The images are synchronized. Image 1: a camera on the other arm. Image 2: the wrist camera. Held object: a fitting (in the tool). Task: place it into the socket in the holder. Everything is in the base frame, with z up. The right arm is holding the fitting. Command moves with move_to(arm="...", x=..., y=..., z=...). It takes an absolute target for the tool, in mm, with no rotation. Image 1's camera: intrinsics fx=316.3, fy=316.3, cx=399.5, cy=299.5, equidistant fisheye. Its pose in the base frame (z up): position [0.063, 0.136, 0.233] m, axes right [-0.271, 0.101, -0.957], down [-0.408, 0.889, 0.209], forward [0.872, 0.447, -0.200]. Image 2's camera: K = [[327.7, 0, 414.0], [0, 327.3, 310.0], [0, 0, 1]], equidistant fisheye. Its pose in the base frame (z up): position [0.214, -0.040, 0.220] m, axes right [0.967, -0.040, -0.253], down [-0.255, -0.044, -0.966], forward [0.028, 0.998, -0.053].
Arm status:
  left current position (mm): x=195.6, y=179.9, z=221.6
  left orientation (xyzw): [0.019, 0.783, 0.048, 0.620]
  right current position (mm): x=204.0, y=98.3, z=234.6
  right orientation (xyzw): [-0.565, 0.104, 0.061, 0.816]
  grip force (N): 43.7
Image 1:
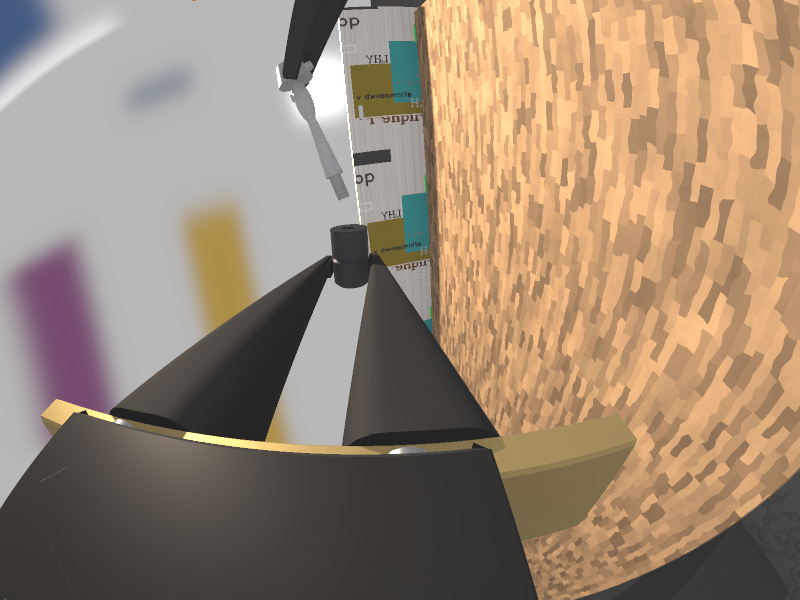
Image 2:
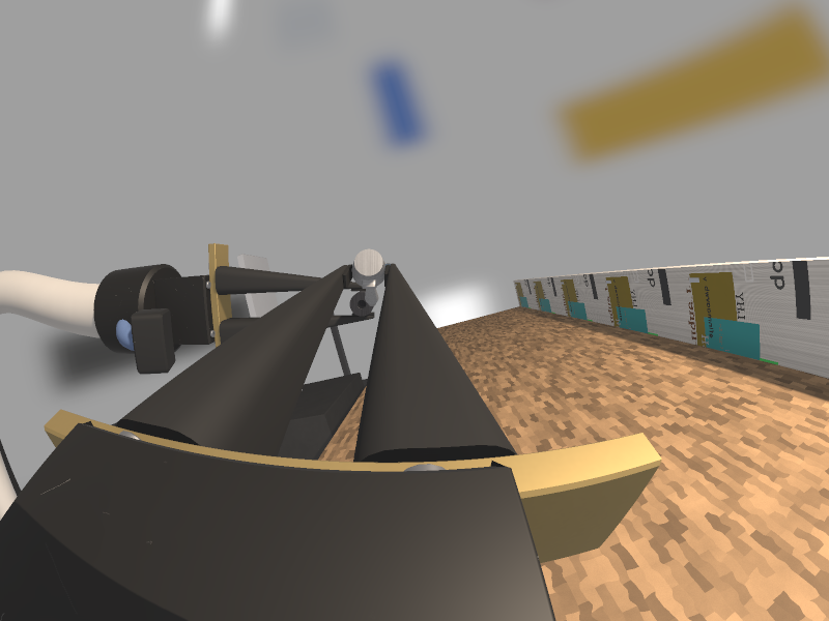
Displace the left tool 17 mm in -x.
move_to(arm="left", x=178.6, y=179.9, z=221.6)
